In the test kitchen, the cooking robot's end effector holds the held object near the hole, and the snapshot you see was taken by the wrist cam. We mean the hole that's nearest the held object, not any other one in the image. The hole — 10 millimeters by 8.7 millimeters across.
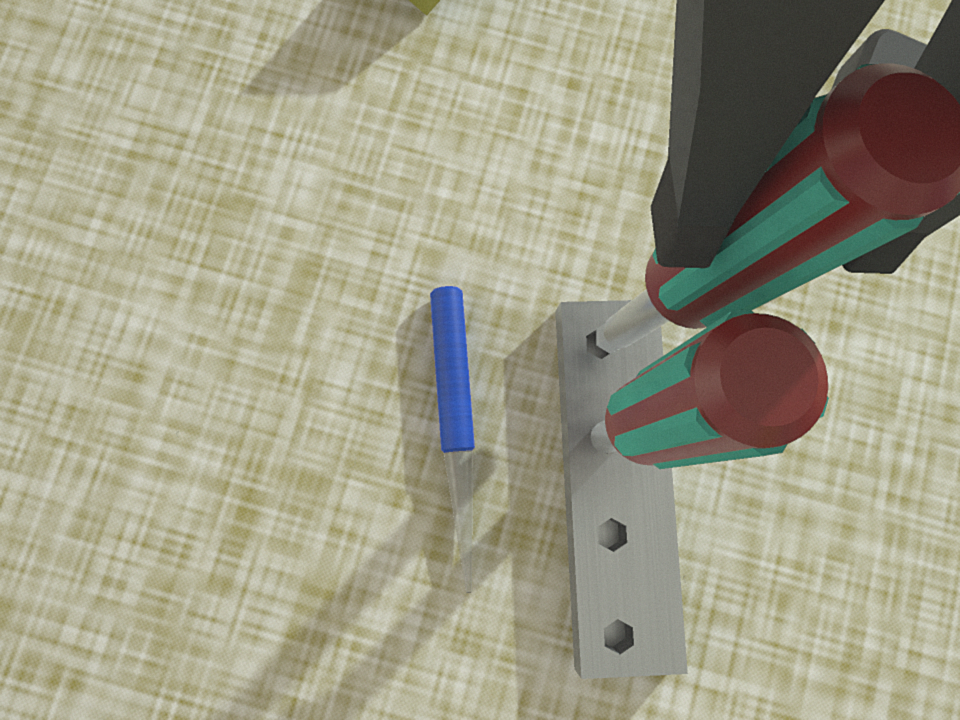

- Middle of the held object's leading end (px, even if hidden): (609, 338)
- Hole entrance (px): (600, 343)
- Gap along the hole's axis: 13.7 mm
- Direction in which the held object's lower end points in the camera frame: [-0.12, 0.17, 0.98]

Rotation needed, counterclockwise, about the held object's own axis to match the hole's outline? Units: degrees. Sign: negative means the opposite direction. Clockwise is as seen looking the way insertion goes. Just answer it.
+3.1

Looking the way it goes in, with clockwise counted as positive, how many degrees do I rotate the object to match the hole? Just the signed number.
-3.1

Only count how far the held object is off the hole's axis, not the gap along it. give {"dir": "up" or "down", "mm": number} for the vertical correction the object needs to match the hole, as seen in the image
{"dir": "up", "mm": 1.2}

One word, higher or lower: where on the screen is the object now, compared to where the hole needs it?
lower
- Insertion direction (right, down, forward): [-0.04, 0.17, 0.98]

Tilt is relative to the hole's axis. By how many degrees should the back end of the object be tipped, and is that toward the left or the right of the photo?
4.8°, toward the left.

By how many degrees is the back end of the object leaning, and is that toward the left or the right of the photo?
4.8°, toward the right.
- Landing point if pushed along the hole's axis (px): (600, 347)
